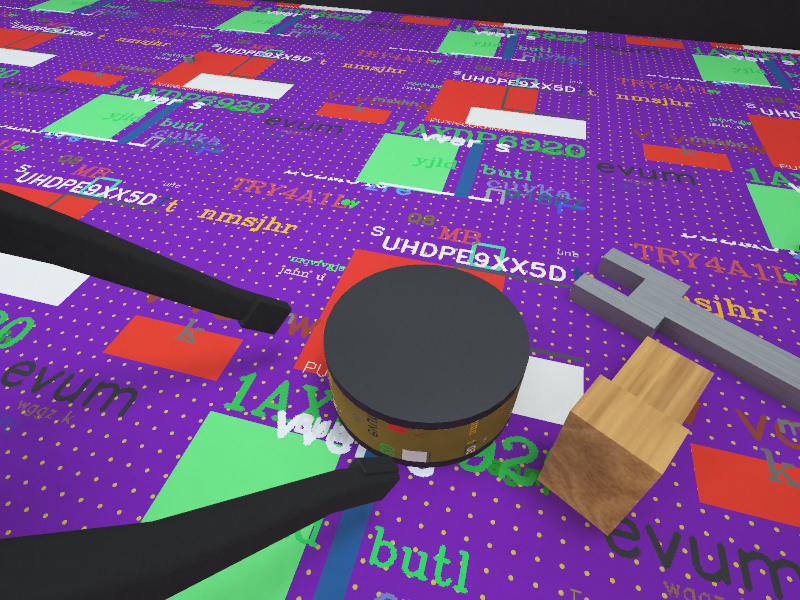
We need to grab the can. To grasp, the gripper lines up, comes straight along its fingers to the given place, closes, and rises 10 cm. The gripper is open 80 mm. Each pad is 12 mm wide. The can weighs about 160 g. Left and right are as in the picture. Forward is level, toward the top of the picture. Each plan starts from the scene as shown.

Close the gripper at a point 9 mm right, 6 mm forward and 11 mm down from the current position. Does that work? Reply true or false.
false

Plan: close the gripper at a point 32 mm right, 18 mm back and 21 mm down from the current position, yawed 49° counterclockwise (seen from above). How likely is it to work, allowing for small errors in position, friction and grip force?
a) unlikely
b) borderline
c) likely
a

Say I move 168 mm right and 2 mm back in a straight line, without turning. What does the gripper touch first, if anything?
The can
